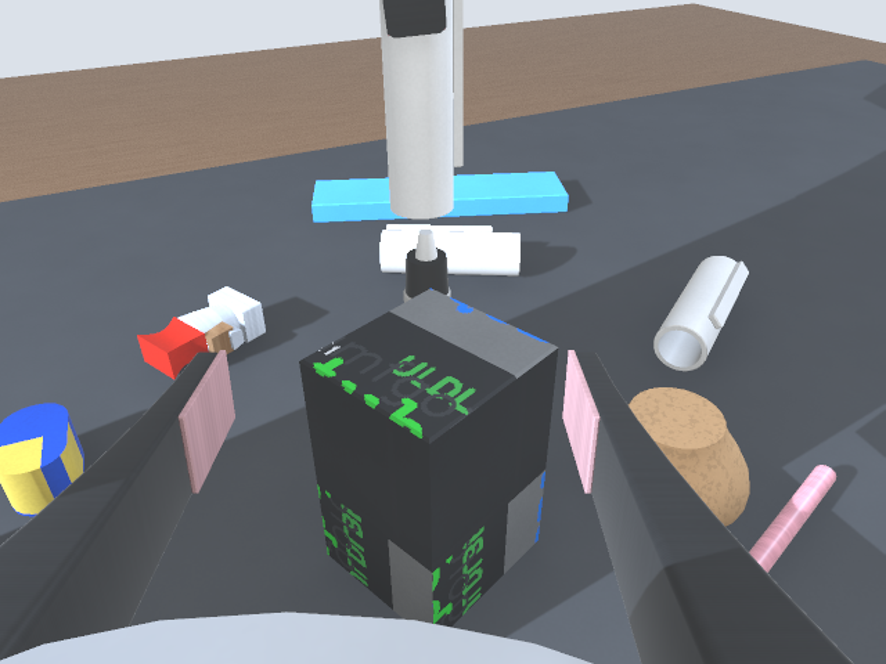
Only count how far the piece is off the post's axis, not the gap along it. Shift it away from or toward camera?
Toward
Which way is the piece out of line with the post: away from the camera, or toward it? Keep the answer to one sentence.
It is out of line away from the camera.
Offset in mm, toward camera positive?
-4 mm
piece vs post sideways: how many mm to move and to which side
1 mm, right
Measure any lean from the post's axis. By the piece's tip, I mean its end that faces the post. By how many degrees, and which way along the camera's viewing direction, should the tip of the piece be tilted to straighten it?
3° away from the camera
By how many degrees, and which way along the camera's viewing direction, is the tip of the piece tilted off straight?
3° toward the camera
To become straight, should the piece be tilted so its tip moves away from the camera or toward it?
It should be tilted so its tip moves away from the camera.
